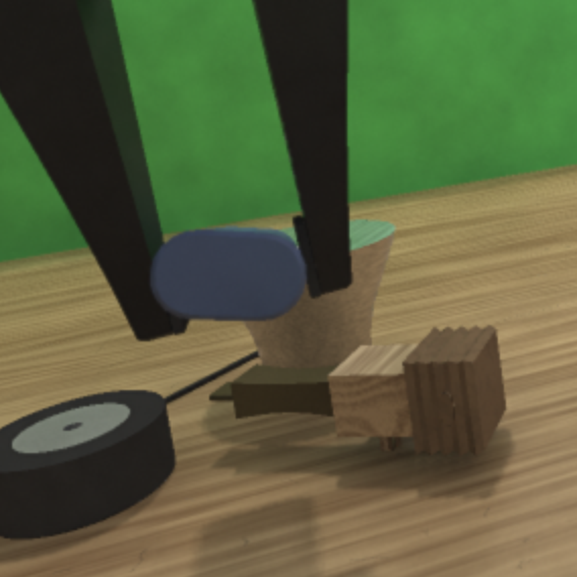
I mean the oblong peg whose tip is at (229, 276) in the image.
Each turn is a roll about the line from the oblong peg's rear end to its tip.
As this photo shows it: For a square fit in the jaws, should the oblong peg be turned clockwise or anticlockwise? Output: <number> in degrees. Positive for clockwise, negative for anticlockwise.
-17

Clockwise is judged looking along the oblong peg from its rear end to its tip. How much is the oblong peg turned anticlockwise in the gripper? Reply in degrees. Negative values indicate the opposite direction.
17
